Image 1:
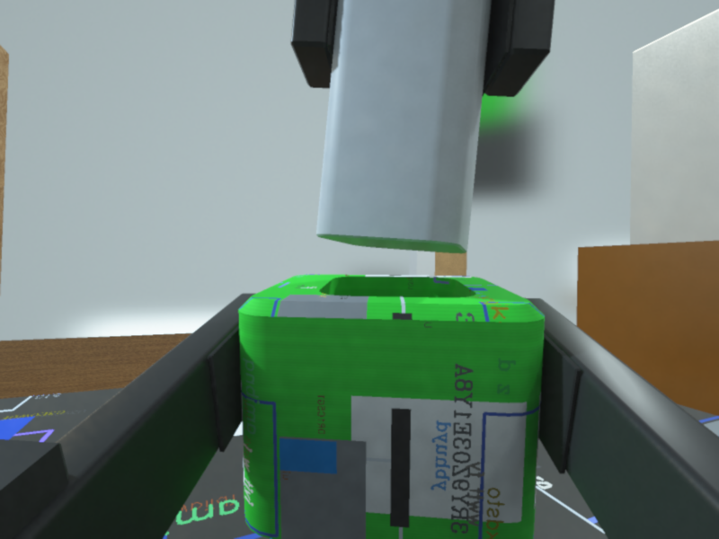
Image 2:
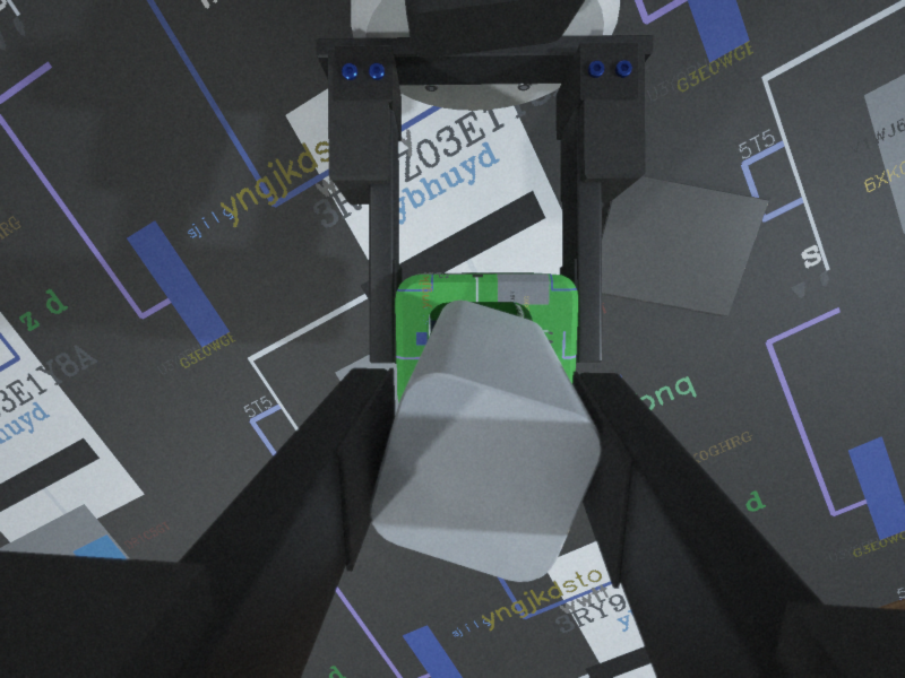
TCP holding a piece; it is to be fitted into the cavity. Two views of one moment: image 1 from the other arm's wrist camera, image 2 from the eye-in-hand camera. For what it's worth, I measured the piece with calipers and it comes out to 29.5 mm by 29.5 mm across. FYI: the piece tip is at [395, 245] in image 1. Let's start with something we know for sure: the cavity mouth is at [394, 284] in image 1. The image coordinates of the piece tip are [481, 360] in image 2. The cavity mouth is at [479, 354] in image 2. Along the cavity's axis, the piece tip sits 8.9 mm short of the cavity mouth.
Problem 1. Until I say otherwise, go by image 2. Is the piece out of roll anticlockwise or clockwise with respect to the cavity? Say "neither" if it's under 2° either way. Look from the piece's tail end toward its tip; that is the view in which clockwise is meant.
Clockwise

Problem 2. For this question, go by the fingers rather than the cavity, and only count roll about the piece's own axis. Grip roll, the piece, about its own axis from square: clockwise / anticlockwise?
Clockwise

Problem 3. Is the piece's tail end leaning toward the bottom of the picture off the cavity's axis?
Yes

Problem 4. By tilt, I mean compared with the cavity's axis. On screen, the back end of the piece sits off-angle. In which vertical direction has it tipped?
Down
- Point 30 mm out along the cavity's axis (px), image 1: [396, 149]
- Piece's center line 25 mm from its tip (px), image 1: [406, 134]
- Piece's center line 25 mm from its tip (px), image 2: [481, 393]
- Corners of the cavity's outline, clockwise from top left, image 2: [426, 302], [533, 301], [530, 404], [427, 404]
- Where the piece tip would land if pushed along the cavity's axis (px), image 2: [479, 353]
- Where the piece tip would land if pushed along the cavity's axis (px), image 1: [395, 284]

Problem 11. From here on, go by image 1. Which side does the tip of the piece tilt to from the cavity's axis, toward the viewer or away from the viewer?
Toward

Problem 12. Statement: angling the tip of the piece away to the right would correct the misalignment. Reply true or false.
true
